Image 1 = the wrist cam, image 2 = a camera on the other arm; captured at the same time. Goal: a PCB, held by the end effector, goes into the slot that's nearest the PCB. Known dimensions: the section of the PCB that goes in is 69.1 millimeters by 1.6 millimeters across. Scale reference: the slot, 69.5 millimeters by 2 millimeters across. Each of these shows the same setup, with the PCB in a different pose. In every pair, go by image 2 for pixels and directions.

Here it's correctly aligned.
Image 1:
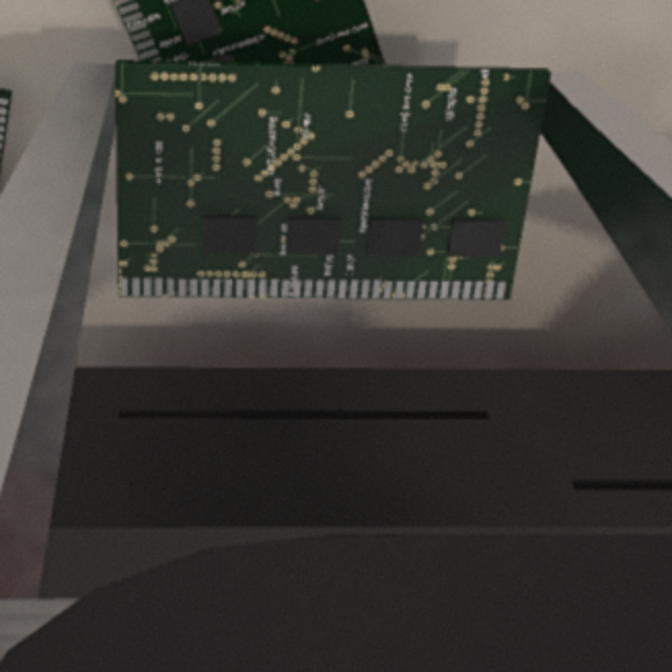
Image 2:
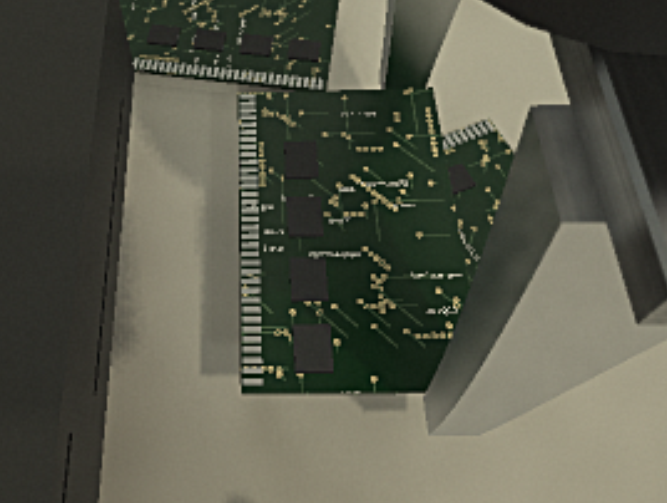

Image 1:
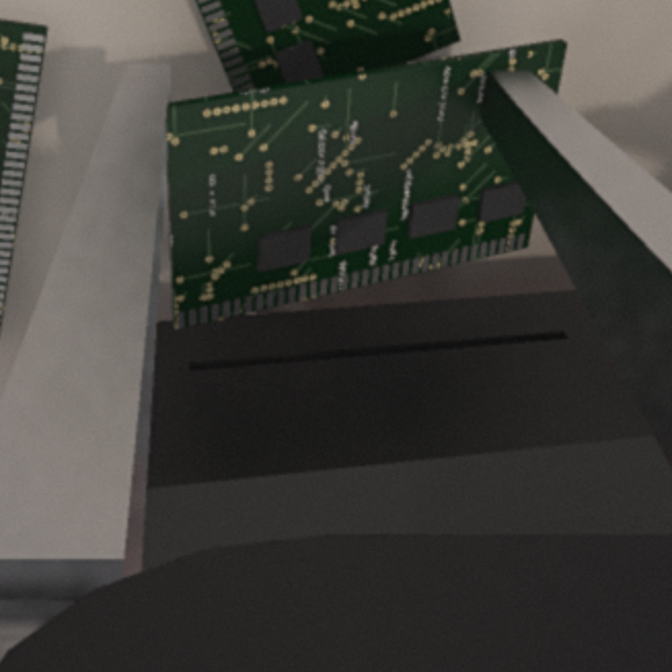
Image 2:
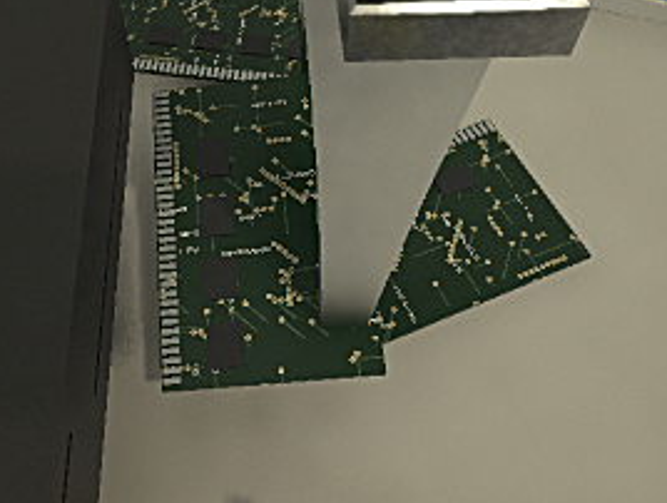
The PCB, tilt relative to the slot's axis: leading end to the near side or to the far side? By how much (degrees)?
3.1° to the far side

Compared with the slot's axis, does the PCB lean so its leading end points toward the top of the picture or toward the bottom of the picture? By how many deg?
4.8° down

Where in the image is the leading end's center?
(157, 230)

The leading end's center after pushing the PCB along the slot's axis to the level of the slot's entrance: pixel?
(117, 231)

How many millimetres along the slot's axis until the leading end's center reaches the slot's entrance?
9 mm

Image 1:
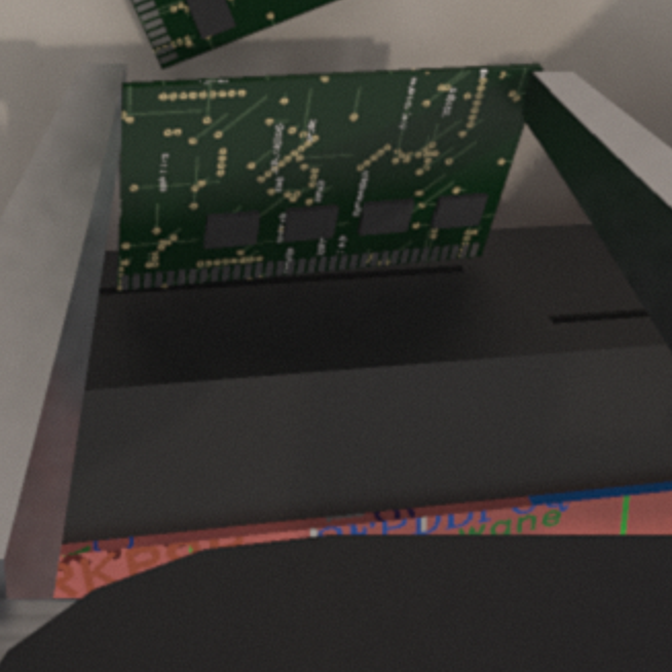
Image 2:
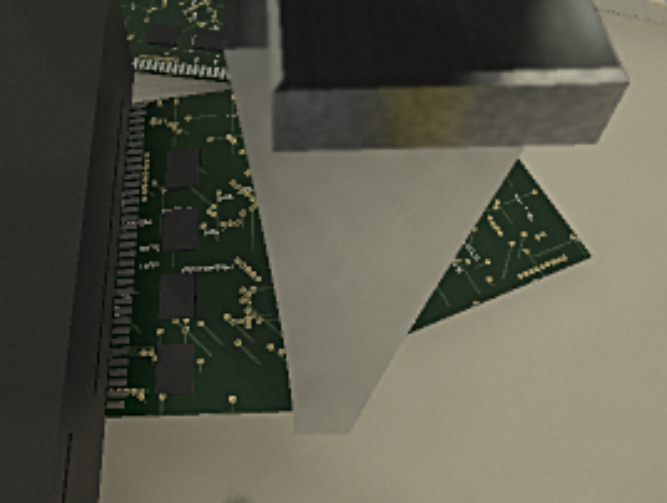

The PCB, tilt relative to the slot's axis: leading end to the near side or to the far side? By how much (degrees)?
10.4° to the far side

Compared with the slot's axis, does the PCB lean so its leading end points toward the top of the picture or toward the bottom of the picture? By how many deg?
4.0° down

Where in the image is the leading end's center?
(119, 244)

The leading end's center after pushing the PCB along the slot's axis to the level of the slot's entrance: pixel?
(108, 244)

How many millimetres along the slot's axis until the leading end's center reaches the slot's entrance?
2 mm

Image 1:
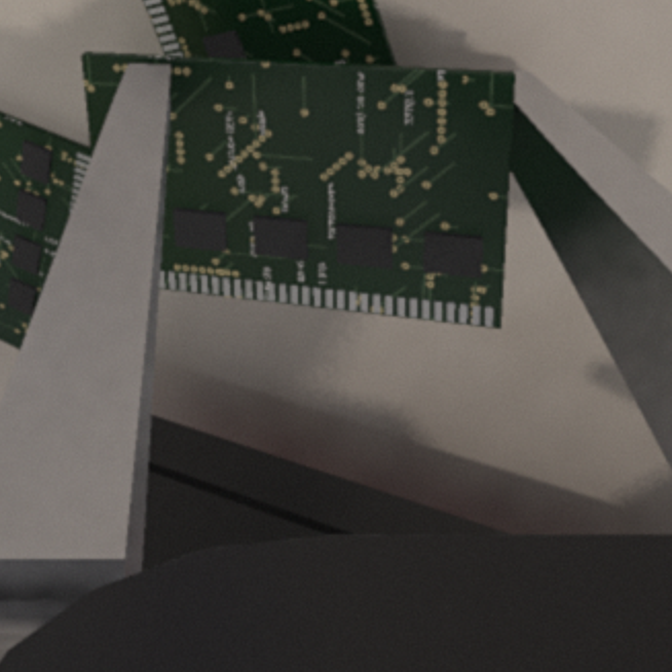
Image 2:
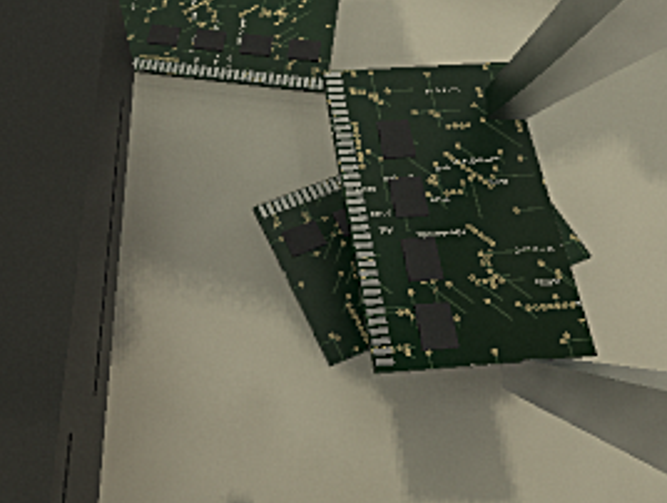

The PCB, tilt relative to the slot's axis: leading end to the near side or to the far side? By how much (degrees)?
6.8° to the near side

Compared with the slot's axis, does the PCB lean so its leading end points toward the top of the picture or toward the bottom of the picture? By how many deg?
2.6° down

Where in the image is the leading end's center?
(345, 209)

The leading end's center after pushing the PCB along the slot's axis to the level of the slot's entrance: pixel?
(114, 214)

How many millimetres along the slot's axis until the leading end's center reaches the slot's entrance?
50 mm
